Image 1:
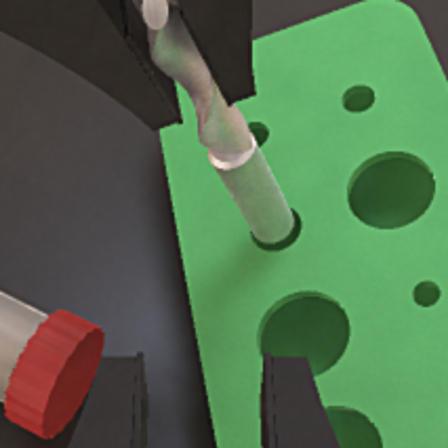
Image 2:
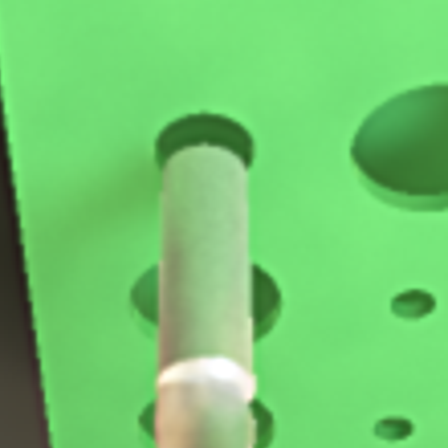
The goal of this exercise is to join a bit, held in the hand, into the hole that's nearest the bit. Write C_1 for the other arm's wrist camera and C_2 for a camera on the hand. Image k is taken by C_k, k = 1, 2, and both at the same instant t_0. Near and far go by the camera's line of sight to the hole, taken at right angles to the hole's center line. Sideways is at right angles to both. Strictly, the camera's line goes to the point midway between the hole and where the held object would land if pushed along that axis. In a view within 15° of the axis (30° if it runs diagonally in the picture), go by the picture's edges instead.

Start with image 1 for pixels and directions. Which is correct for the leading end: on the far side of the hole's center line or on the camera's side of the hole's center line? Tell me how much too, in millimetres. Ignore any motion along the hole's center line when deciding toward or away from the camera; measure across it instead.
0.9 mm to the camera's side
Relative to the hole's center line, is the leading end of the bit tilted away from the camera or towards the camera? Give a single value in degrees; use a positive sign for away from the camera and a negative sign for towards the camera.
0
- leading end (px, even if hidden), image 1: (273, 225)
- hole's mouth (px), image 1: (276, 228)
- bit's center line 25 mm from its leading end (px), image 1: (245, 173)
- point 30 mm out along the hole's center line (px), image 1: (241, 164)
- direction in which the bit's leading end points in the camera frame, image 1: [0.32, 0.55, 0.77]
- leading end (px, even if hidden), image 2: (204, 171)
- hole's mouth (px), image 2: (204, 151)
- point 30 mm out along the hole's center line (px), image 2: (204, 327)
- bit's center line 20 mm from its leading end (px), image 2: (204, 286)
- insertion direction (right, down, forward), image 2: [0.00, -0.69, 0.72]
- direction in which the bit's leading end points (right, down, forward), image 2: [0.00, -0.69, 0.72]
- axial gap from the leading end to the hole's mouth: 2.8 mm
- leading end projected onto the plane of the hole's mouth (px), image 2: (204, 156)
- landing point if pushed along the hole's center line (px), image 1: (276, 231)
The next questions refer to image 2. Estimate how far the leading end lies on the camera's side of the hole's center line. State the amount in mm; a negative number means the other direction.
-0.9
